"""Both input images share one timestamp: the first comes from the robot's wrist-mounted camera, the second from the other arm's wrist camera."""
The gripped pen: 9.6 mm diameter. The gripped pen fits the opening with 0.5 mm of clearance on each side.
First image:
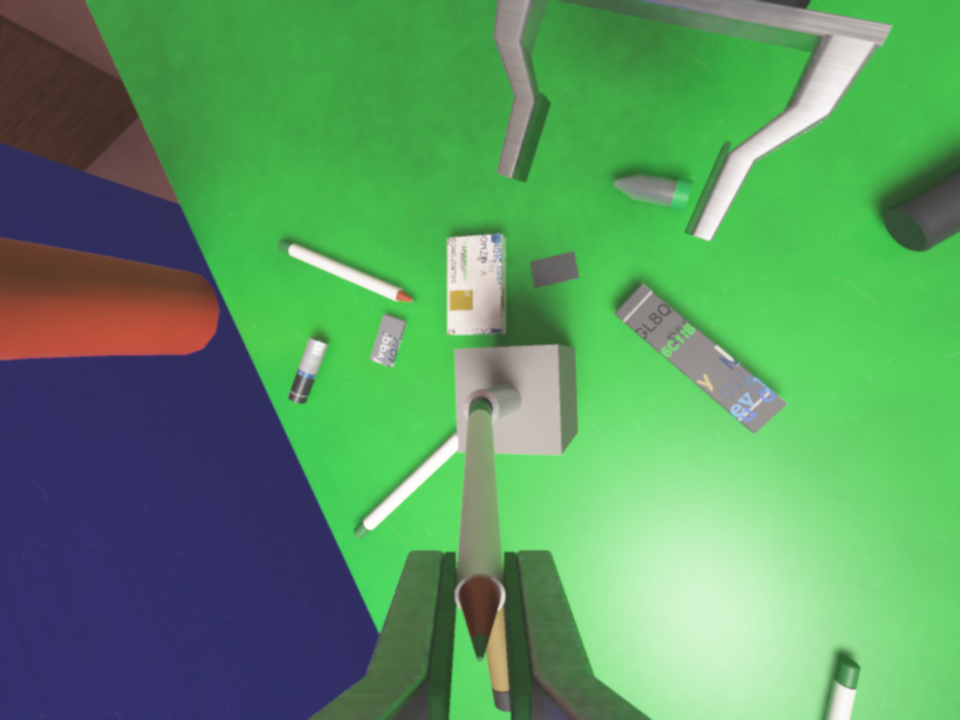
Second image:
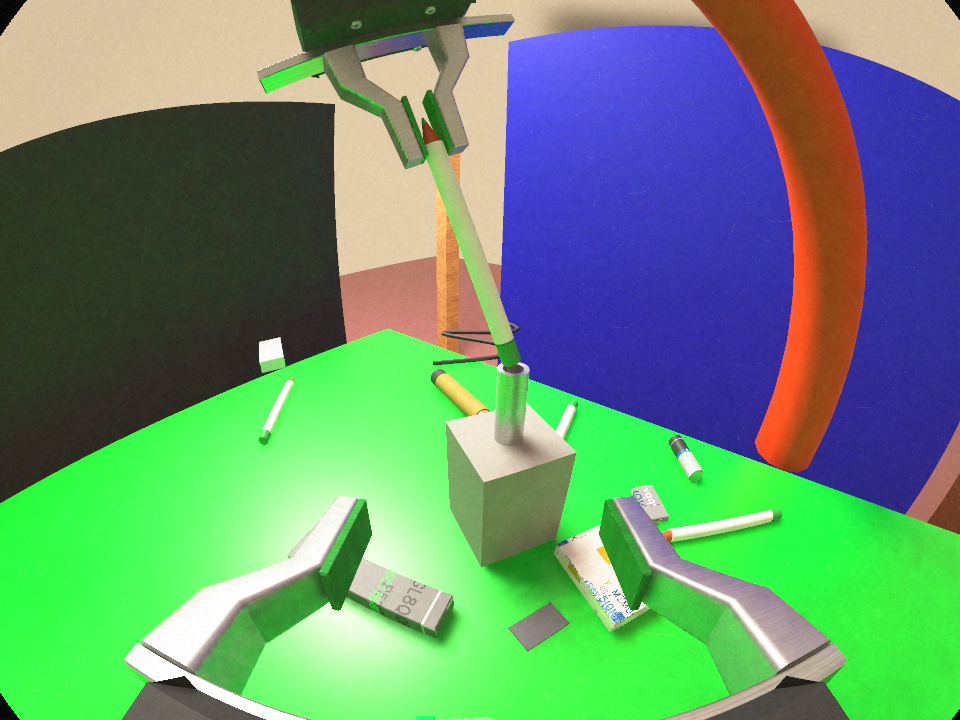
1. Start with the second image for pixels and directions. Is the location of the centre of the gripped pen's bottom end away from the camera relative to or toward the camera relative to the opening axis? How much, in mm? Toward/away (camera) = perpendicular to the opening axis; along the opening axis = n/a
away, 0.4 mm
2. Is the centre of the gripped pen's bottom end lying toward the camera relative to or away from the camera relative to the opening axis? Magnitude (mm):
away, 0.4 mm
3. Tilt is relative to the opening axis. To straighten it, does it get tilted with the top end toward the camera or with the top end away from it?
Top toward
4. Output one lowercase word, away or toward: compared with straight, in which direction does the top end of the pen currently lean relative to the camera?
away
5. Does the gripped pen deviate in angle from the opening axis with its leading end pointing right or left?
right
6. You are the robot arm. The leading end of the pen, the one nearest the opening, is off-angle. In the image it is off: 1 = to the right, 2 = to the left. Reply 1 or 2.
1
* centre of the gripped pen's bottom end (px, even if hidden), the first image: [479, 411]
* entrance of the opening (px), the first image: [480, 408]
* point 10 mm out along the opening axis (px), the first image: [473, 411]
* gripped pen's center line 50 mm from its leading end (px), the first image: [479, 461]
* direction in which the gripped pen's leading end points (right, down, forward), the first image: [0.00, -0.21, 0.98]
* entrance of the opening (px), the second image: [513, 368]
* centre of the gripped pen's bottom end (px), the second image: [512, 363]
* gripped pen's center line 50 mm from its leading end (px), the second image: [477, 266]
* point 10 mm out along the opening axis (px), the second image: [514, 349]
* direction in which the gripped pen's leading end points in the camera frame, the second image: [0.33, 0.88, 0.34]
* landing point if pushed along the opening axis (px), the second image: [511, 368]
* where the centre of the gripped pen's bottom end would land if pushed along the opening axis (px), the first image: [481, 410]
